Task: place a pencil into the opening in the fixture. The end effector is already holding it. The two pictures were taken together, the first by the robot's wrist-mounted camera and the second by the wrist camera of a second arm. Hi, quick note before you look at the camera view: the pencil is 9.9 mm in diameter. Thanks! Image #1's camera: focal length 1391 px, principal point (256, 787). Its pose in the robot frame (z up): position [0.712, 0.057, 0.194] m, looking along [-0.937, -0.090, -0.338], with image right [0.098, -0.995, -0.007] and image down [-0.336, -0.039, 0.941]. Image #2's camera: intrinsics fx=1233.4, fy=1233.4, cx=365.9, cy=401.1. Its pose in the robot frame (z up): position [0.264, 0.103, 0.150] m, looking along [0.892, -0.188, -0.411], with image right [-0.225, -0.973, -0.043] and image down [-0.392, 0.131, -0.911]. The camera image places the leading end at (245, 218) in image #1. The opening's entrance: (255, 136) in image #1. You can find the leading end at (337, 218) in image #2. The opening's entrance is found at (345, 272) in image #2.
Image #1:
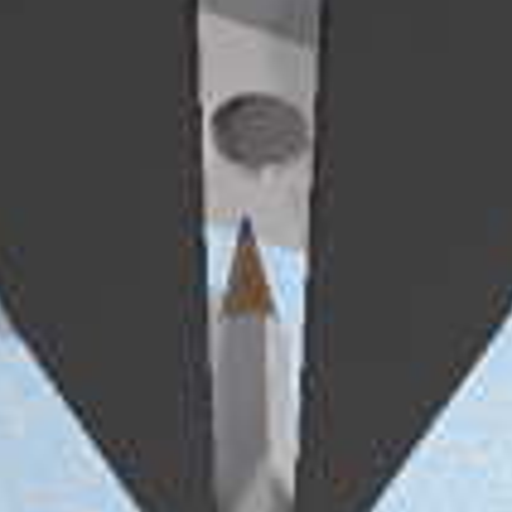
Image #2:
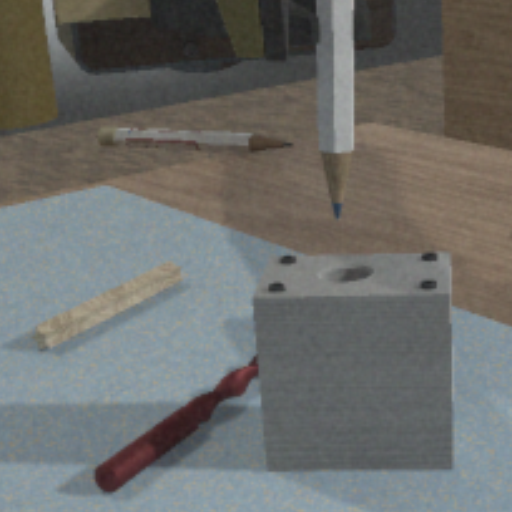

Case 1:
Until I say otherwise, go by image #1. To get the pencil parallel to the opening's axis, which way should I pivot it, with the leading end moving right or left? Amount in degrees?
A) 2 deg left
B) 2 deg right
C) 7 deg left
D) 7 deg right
B
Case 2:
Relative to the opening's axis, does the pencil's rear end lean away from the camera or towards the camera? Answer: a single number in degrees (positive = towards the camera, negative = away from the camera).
-1
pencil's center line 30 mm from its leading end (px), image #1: (252, 416)
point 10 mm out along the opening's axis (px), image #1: (254, 196)
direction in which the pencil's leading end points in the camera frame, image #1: [-0.03, -0.95, 0.32]
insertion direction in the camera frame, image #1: [0.01, -0.94, 0.34]
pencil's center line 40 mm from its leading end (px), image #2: (335, 59)
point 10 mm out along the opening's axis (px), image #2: (343, 235)
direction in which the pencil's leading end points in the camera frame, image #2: [0.00, 0.91, 0.42]
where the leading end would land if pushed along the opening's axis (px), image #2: (340, 272)
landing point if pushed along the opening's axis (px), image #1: (246, 131)
